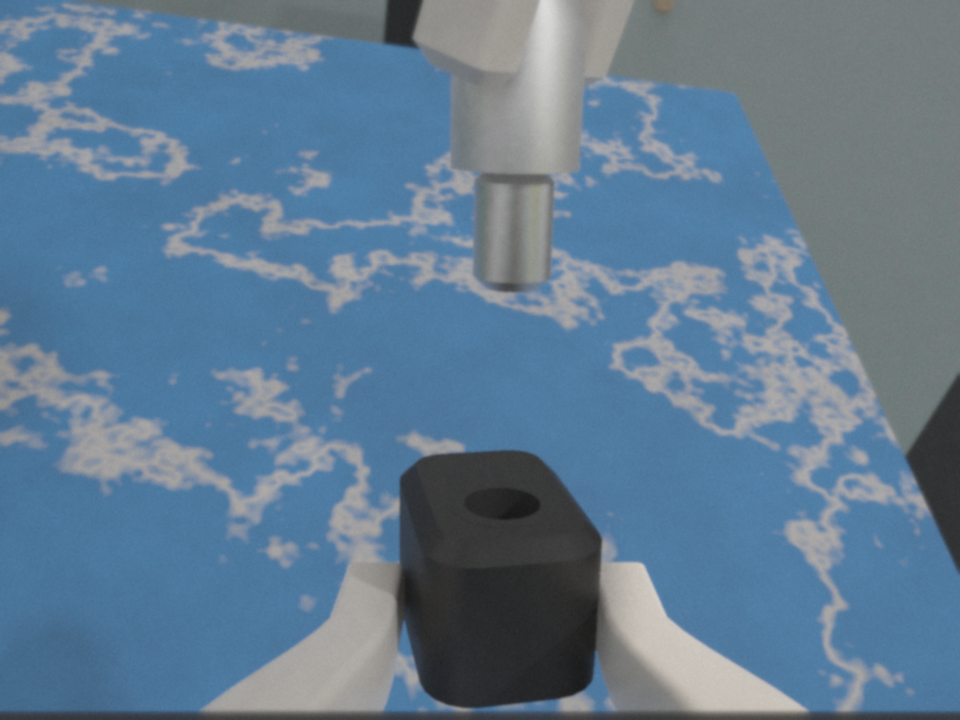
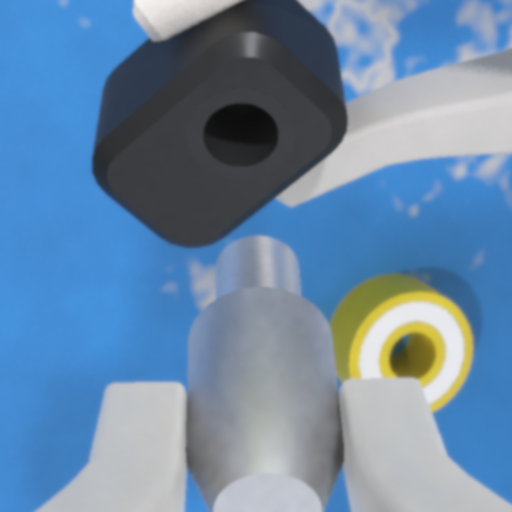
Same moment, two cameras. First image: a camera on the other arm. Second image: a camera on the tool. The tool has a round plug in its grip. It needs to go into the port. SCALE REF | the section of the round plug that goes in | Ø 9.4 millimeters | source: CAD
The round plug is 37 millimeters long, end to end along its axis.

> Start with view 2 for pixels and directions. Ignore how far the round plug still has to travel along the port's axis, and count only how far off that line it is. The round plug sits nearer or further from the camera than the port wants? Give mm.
Nearer, 1 mm.
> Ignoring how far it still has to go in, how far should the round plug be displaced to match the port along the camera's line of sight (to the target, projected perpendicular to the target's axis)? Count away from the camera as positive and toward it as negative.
+1 mm
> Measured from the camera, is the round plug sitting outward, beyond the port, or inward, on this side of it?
Inward
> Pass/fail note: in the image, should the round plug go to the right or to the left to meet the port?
To the left
